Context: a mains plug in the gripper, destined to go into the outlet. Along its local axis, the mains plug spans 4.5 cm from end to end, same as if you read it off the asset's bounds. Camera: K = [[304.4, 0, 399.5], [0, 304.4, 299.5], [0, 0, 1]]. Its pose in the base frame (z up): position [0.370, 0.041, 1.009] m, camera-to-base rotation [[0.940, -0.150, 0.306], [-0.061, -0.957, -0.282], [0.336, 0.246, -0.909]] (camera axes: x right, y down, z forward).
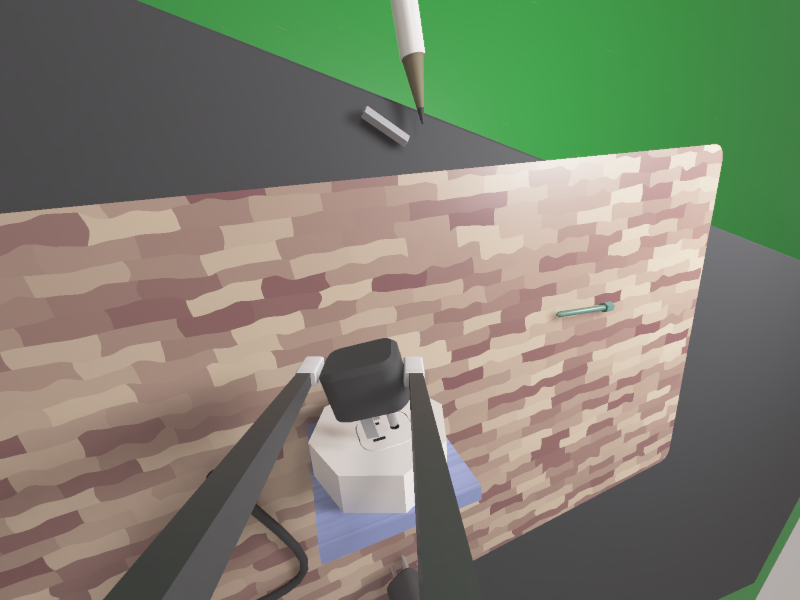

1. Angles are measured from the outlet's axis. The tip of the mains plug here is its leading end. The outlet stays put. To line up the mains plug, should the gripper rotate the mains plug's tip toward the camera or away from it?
Rotate the tip 3° toward the camera.
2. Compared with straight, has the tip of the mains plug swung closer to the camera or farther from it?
farther
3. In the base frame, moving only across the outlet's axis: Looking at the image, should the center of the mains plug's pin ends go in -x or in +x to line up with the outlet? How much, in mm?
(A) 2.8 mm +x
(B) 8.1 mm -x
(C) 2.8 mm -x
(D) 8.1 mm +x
A
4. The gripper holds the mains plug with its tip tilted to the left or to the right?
The tip is tilted to the right.
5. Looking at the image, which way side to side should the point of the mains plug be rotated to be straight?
Left
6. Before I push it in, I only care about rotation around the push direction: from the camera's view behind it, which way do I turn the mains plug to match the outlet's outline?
Counterclockwise
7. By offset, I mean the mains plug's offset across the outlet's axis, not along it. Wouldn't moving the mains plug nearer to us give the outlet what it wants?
No
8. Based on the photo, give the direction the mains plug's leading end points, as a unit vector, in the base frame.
[0.21, -0.98, 0.00]
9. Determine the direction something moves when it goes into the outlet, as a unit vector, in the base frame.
[0.00, -1.00, 0.00]
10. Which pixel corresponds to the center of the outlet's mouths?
[385, 429]
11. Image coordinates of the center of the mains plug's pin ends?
[383, 426]
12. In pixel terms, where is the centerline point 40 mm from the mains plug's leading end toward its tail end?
[361, 364]
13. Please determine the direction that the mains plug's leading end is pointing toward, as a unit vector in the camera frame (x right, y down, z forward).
[0.25, 0.90, 0.34]
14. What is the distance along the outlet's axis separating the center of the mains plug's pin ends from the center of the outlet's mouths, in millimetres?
9.3 mm
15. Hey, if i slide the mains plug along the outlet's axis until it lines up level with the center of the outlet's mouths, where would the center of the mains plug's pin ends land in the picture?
[384, 440]
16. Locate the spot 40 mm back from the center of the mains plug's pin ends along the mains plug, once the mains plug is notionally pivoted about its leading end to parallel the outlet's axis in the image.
[377, 358]
